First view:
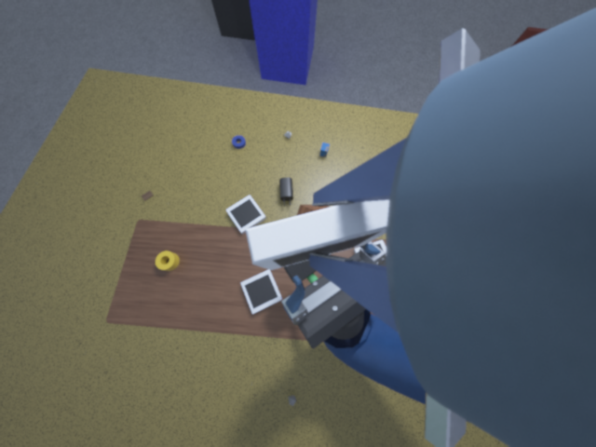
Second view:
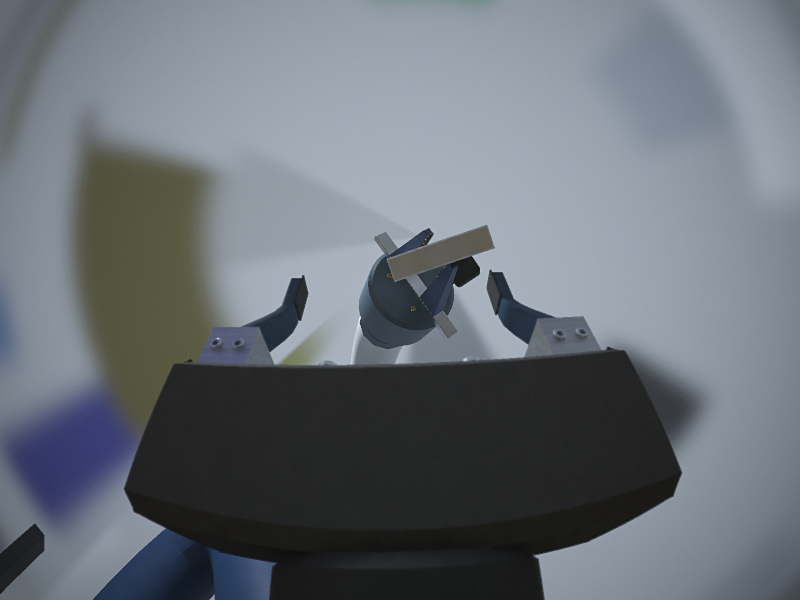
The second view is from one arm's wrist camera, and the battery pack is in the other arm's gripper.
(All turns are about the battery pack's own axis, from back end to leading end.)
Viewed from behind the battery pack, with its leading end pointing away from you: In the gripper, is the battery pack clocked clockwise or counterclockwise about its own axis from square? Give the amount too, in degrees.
Counterclockwise, 18.2°
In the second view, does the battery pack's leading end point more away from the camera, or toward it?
Toward
